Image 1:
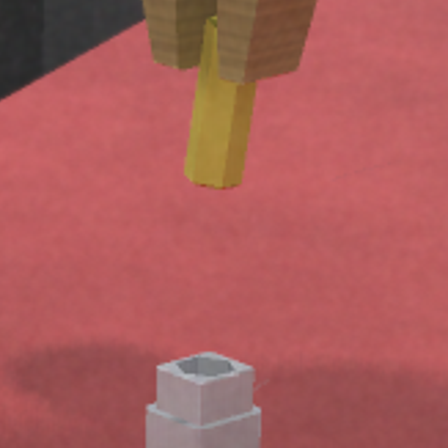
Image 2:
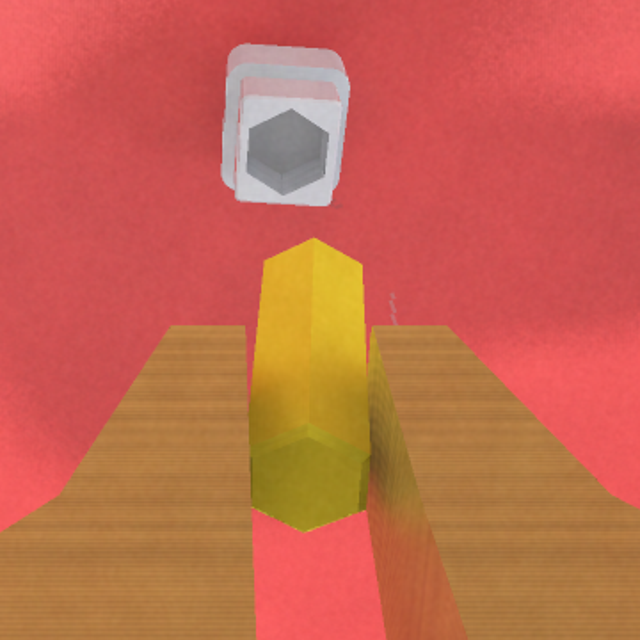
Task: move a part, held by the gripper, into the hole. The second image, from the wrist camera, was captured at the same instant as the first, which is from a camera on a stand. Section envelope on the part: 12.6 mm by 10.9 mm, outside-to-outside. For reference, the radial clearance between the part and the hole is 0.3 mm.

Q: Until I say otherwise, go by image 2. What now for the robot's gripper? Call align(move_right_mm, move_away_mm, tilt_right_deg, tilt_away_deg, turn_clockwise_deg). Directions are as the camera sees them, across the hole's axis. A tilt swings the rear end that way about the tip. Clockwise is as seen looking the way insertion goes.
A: align(-0.8, -1.0, 5, -3, 4)

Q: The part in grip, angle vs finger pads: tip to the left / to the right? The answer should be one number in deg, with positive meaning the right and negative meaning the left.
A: 4
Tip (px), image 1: (212, 182)
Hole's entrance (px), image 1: (205, 366)
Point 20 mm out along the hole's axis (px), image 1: (209, 278)
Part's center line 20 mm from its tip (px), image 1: (225, 91)
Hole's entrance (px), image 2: (287, 153)
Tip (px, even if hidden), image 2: (312, 283)
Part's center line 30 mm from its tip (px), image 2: (307, 448)
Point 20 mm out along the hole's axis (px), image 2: (294, 205)
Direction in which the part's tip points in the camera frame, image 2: [0.08, -0.54, 0.84]
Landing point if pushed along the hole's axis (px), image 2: (293, 158)
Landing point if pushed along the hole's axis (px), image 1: (205, 364)

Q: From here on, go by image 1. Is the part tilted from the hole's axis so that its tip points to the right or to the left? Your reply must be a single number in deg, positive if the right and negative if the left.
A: -6

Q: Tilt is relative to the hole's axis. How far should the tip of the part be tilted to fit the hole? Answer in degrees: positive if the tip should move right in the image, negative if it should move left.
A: +6°
